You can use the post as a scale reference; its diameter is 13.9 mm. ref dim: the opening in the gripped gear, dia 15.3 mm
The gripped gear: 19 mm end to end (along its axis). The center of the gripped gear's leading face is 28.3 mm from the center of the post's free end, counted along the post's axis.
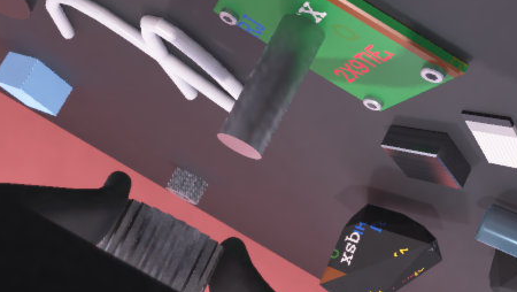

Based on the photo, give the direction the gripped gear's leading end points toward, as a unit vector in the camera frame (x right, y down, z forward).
[0.45, -0.87, 0.20]

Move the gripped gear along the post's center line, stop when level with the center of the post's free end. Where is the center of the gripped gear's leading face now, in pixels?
(222, 135)

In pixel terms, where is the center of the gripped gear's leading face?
(173, 224)

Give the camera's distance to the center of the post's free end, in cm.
17.0 cm

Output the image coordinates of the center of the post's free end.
(239, 146)

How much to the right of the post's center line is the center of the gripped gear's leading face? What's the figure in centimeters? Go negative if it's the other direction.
-0.6

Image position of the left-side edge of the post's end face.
(217, 134)

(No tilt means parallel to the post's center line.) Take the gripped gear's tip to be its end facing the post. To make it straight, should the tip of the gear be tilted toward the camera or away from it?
The tip should be tilted 2° toward the camera.

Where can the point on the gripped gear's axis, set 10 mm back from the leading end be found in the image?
(156, 257)

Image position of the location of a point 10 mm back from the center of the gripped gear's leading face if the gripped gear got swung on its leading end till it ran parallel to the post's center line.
(155, 257)

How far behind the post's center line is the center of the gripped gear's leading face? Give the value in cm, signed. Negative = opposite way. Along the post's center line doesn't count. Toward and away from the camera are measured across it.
-0.2

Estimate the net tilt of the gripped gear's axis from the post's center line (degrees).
3
